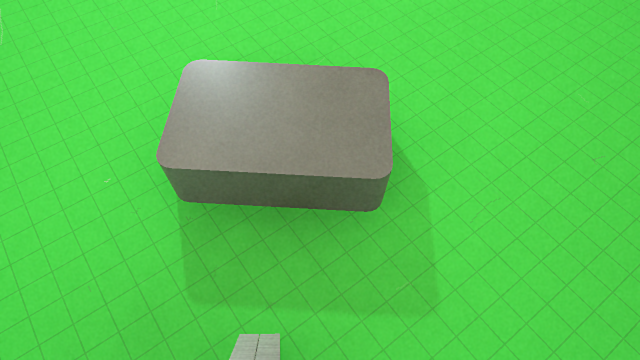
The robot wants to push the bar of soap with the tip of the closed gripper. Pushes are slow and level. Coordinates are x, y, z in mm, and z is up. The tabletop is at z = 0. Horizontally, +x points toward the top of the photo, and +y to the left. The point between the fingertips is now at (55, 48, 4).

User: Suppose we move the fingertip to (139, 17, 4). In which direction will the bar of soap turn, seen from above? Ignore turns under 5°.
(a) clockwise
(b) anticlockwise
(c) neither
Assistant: b
